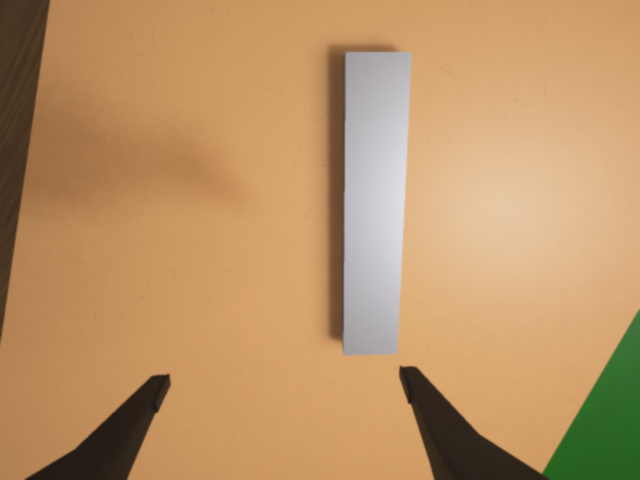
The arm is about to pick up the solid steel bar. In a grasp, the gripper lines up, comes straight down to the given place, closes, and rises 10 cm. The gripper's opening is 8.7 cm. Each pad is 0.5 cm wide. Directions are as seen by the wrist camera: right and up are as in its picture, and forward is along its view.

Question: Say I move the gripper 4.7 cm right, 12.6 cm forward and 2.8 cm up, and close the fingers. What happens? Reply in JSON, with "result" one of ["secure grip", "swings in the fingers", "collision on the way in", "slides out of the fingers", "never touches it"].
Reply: {"result": "swings in the fingers"}

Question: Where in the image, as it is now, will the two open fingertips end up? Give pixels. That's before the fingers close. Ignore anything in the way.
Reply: [305, 277] and [436, 274]

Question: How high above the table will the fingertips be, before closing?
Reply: 1.1 cm

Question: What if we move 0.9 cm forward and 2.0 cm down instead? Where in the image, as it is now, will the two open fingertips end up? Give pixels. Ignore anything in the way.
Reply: [177, 421] and [395, 413]

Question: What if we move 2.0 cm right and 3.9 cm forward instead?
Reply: [240, 352] and [426, 346]

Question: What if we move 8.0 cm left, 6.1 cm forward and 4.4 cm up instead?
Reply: [53, 256] and [223, 252]

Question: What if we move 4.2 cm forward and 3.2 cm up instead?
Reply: [200, 283] and [383, 278]

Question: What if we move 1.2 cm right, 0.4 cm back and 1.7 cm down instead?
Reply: [198, 427] and [432, 419]

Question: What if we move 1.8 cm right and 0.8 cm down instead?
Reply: [218, 398] and [445, 390]

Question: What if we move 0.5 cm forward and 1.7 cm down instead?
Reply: [174, 418] and [396, 410]
